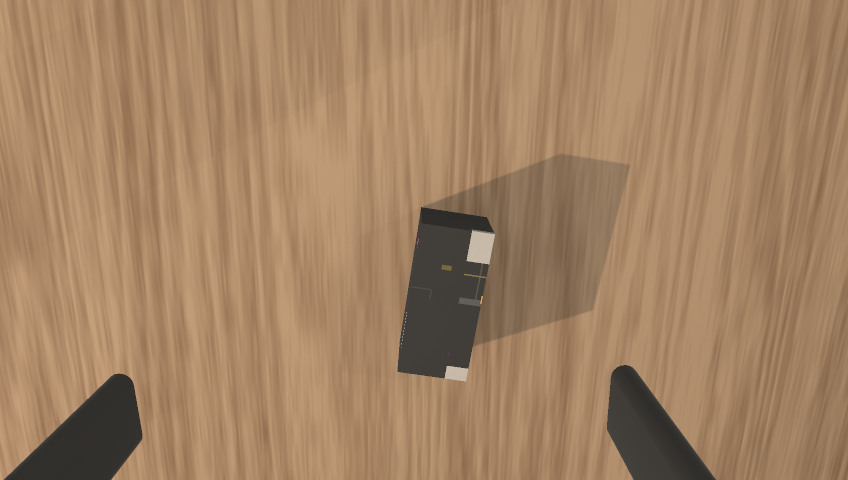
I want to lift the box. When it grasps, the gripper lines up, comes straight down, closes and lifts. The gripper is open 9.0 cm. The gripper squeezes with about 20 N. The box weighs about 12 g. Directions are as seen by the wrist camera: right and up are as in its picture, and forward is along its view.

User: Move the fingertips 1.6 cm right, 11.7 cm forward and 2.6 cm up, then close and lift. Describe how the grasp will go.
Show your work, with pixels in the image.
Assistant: Open fingertips: (327, 256) and (554, 253)
Their height above the table: 1.6 cm
Way in: clear.
The fingers overlap it by 1.1 cm from their tips.
Width at the pads: 2.8 cm
Once gripped, the pads press on it about 5° from head-on.
Weight: about 12 g
Center of mass: (443, 292), 1.7 cm horizontally from the middle of where it's gripped
The pads can hold that.
Answer: It's held firmly, and lifts cleanly.

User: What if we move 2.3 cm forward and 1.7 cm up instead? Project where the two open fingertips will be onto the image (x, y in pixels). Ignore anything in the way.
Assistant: (188, 306) and (576, 299)

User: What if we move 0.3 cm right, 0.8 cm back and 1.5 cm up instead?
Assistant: (132, 339) and (638, 330)
